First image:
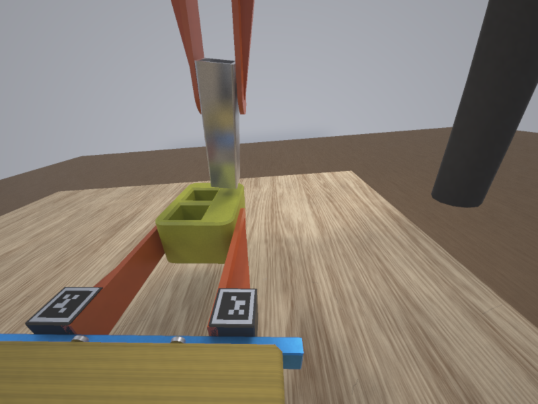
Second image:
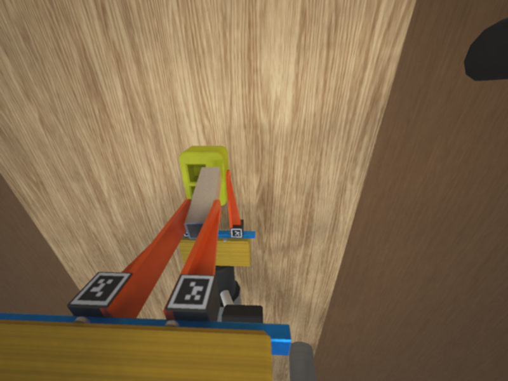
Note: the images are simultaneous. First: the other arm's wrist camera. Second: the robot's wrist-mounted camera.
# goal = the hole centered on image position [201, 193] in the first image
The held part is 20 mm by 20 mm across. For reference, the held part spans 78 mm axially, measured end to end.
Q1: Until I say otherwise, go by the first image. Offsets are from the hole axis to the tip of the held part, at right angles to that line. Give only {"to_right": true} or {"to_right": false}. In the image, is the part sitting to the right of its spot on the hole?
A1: {"to_right": true}
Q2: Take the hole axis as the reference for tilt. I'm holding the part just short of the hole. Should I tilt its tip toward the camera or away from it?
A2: Toward the camera.
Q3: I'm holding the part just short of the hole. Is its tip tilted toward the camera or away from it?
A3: Away from the camera.
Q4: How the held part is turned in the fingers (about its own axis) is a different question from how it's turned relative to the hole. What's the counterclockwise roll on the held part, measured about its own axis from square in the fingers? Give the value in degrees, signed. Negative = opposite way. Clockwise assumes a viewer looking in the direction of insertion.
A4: -0.5
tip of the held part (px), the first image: [226, 180]
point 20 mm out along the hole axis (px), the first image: [197, 169]
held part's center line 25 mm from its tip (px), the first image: [224, 151]
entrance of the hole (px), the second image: [197, 174]
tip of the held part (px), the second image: [211, 174]
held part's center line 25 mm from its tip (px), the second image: [208, 188]
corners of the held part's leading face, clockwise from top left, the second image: [200, 167], [219, 166], [221, 181], [204, 182]
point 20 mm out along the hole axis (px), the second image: [191, 180]
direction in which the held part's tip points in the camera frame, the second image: [-0.04, -0.64, 0.77]
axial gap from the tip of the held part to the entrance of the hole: 1.0 cm
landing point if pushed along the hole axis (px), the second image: [213, 171]
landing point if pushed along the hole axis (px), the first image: [227, 192]
